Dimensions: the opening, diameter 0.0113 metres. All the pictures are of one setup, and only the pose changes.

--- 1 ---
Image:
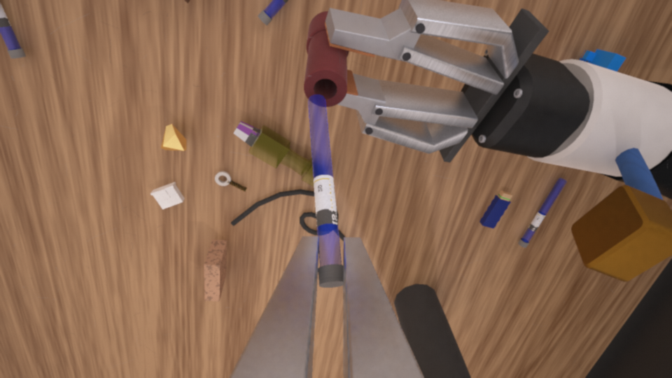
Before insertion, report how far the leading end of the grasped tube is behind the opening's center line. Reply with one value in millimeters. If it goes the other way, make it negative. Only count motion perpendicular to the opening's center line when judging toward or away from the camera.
5

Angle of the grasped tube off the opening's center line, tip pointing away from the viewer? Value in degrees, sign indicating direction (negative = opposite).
-16

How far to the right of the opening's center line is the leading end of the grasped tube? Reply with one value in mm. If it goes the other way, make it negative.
-4

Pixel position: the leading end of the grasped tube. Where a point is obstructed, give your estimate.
x=316, y=99

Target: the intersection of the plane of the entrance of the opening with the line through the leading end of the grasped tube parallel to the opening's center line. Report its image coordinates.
x=316, y=96

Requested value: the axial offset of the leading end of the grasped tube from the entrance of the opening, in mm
3

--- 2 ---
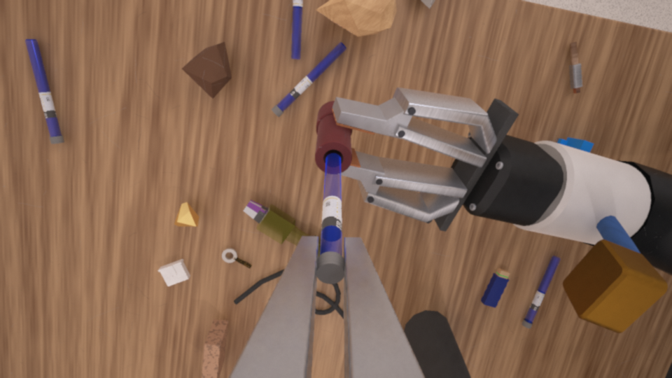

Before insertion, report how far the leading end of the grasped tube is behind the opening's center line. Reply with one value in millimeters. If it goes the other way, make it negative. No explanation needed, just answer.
0

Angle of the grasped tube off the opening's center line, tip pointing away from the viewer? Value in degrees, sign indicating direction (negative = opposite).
0

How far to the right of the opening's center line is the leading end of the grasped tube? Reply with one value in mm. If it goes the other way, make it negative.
0

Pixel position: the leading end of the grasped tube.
x=333, y=159

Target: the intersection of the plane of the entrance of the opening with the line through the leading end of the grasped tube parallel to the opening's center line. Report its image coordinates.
x=333, y=158

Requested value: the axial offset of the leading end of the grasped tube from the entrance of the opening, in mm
1

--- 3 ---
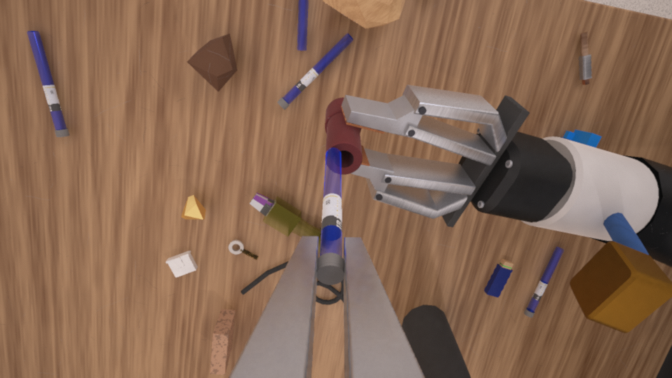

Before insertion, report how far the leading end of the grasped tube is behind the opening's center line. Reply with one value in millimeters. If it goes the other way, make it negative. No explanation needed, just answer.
-4

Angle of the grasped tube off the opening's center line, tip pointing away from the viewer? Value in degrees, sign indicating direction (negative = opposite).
0

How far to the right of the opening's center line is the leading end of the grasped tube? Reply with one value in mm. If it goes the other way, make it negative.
-6

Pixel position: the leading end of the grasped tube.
x=333, y=153

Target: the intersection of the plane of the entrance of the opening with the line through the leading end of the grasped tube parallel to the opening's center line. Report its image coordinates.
x=333, y=153

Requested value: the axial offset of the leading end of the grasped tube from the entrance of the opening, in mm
0

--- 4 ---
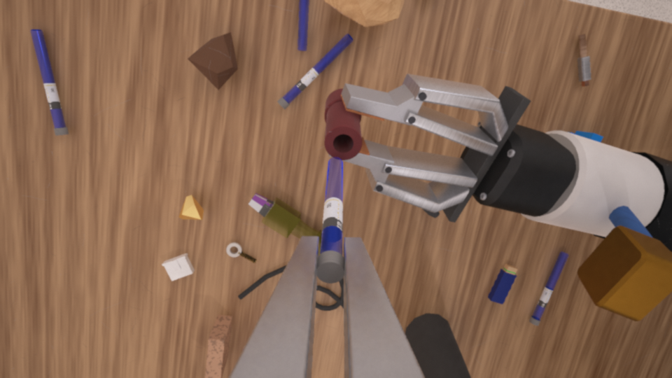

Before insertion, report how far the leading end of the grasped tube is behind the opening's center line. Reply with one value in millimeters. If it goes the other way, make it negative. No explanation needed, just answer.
11

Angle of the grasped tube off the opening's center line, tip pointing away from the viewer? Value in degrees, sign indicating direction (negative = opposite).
1

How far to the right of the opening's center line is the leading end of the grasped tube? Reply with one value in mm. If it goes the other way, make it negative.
-4

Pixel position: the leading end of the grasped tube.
x=335, y=163

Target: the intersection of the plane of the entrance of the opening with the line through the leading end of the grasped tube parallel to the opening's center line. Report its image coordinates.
x=335, y=161

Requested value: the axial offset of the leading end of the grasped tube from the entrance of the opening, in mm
2

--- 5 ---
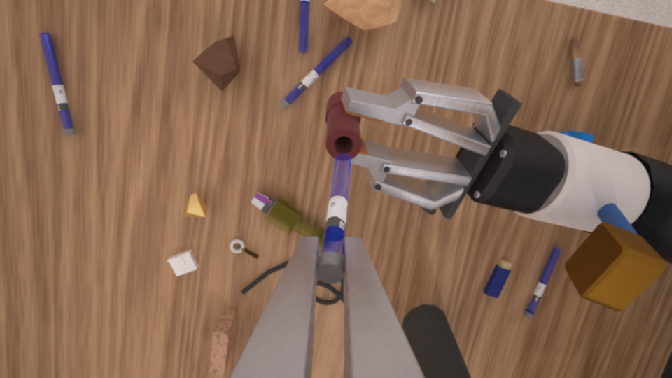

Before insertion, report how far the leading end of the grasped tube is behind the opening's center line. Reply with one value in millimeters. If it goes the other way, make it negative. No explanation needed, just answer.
3

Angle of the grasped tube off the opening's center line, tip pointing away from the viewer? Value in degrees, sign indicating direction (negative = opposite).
0

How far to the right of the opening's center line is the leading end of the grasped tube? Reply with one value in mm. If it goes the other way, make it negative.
0

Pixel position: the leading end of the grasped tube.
x=343, y=159

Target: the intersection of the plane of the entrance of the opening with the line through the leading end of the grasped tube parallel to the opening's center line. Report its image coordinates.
x=343, y=149

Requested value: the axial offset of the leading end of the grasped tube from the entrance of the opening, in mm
12

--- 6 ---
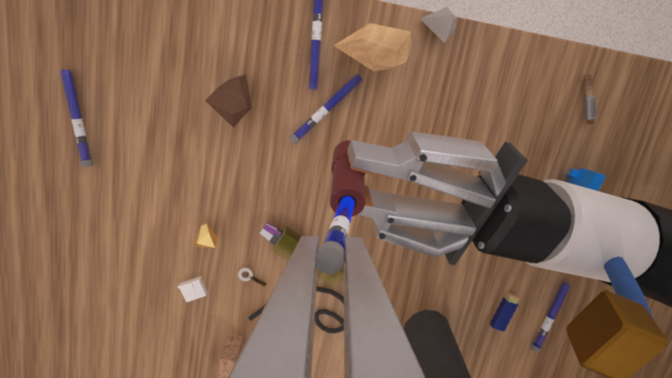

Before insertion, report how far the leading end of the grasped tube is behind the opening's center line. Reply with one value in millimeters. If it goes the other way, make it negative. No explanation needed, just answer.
-2

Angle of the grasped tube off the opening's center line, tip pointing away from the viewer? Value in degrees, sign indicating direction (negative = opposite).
21

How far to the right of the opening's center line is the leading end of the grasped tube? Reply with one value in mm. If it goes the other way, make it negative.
0

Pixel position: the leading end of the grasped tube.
x=347, y=202

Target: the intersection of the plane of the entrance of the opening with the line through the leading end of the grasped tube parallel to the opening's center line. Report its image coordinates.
x=347, y=200

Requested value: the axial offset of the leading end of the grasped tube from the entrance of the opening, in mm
3

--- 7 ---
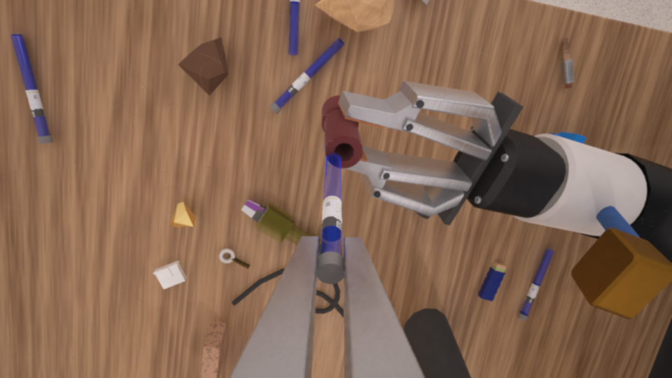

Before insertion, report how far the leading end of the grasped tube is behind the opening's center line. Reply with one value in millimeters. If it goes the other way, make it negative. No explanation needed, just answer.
3

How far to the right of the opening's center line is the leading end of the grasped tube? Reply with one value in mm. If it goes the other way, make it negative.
-6

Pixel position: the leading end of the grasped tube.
x=333, y=159

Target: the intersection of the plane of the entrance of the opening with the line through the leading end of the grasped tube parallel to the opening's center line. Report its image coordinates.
x=333, y=158

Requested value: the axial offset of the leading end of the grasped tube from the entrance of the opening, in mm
0

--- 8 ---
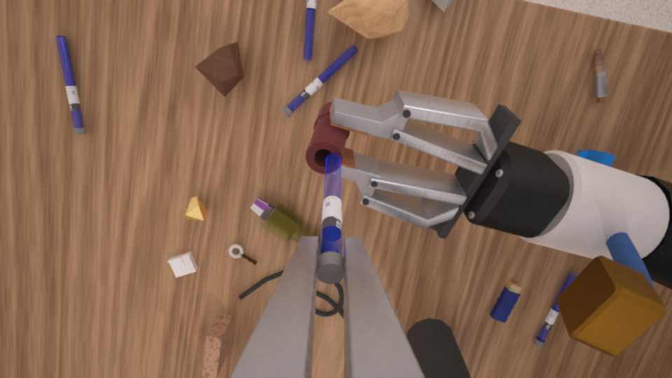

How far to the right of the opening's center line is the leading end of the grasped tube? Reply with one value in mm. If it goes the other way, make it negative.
5

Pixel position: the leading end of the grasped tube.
x=333, y=159

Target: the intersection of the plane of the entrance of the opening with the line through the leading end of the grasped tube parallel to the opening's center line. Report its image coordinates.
x=333, y=158

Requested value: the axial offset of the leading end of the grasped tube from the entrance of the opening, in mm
1
